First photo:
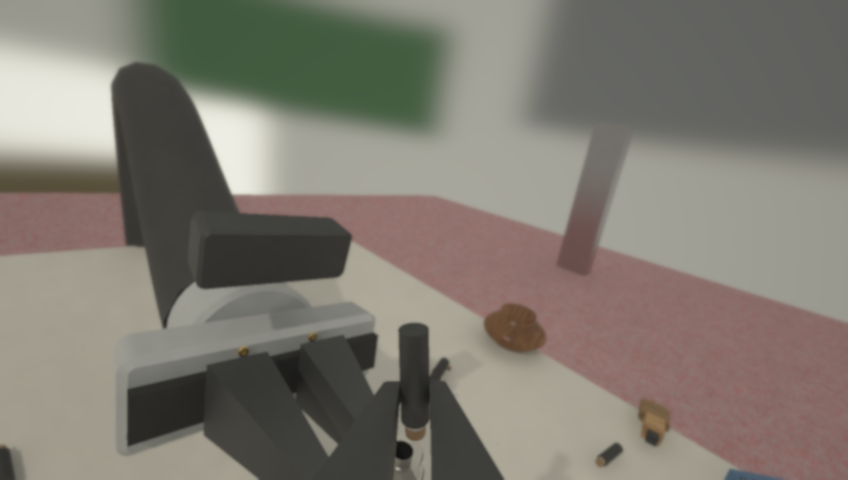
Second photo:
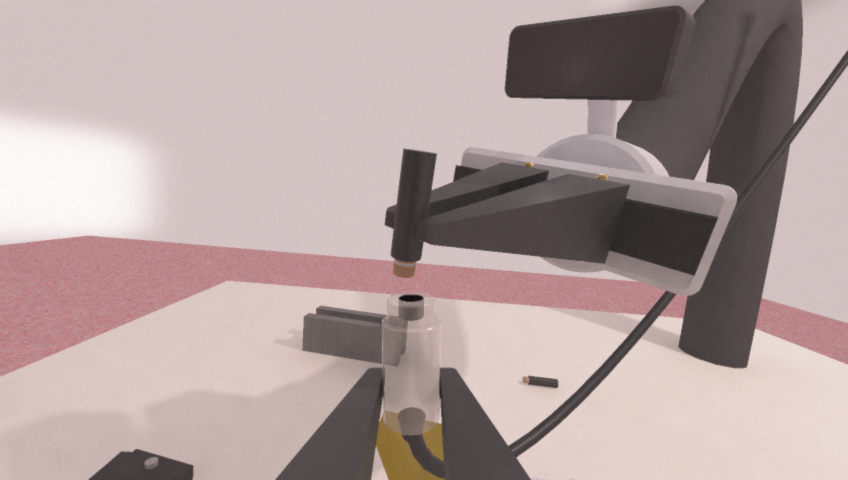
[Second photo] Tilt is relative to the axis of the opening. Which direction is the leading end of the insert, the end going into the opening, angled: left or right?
left
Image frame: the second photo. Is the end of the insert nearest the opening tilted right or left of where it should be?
left
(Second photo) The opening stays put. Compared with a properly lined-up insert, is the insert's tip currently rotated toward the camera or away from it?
The tip is rotated 9° away from the camera.
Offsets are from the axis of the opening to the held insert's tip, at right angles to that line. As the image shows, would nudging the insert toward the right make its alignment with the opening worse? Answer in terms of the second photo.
No
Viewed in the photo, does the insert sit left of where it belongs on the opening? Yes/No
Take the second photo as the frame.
Yes
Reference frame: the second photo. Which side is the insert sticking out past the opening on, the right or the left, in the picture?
left
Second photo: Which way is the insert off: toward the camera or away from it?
Away from the camera, 2 mm.
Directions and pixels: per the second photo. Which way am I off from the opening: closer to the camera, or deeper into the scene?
Deeper into the scene.
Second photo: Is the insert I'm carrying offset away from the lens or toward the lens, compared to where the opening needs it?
It's offset away from the lens.
